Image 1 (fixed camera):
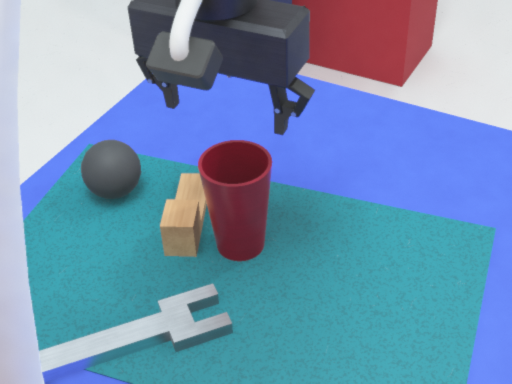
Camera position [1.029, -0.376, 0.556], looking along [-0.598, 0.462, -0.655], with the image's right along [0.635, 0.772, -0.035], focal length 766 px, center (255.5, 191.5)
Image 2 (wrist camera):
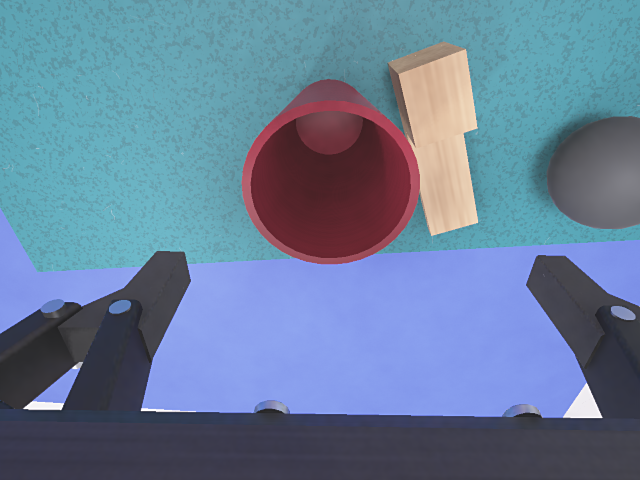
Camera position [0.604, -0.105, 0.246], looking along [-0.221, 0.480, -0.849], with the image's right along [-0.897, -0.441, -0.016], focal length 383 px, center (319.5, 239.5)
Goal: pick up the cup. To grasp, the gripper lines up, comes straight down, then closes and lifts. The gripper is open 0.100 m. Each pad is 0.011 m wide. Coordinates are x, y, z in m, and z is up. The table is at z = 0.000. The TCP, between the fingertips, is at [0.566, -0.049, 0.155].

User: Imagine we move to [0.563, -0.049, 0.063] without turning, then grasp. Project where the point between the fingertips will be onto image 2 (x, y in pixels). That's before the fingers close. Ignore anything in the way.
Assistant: [349, 162]

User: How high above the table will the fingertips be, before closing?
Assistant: 0.063 m

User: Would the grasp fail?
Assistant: No
